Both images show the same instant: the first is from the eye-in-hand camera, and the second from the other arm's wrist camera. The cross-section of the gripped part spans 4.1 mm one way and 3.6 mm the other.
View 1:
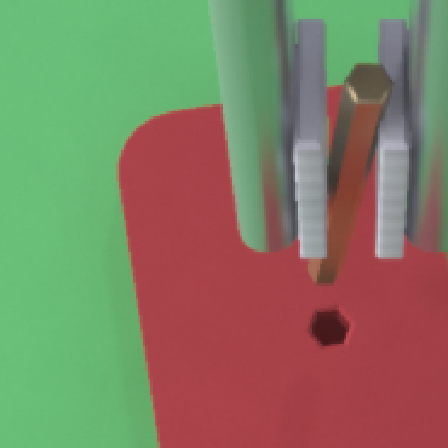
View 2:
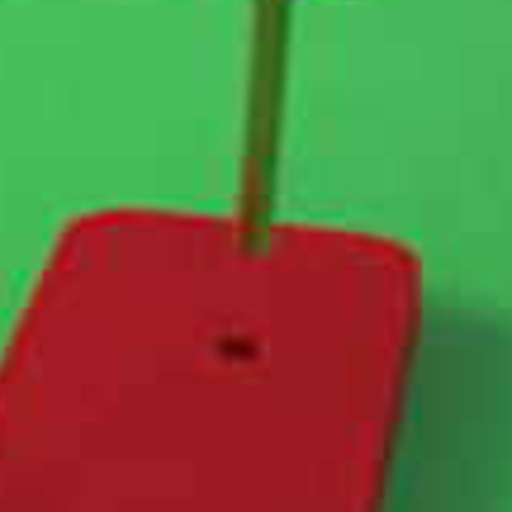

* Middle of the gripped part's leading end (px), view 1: x=324, y=270
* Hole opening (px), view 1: x=330, y=327
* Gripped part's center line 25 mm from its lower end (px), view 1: x=341, y=199
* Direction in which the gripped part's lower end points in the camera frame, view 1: [-0.08, 0.28, 0.95]
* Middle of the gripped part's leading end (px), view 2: x=251, y=249
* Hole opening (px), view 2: x=242, y=347
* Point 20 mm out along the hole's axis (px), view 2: x=248, y=156
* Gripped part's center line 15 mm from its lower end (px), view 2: x=263, y=105
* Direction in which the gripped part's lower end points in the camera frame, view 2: [-0.06, 0.98, 0.19]
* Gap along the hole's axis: 8.0 mm
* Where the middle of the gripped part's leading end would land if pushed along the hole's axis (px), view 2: x=248, y=324
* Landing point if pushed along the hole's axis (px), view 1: x=322, y=286
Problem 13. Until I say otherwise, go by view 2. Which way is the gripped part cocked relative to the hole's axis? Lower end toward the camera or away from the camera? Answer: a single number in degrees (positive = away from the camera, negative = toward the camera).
-2.0
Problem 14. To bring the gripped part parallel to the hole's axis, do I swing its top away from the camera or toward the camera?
Toward
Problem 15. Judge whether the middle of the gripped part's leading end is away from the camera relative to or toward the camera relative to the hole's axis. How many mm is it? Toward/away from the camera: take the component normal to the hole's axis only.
5.1 mm away
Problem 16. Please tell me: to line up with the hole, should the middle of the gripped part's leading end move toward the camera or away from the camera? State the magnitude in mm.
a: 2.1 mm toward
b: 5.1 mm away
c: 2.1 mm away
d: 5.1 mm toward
d
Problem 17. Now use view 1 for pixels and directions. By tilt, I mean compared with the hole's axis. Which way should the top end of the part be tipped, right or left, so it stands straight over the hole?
It should be tipped left.
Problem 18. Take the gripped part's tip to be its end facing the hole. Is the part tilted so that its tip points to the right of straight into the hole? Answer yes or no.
no
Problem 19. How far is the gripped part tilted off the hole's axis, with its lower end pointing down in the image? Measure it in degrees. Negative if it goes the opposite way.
2.7
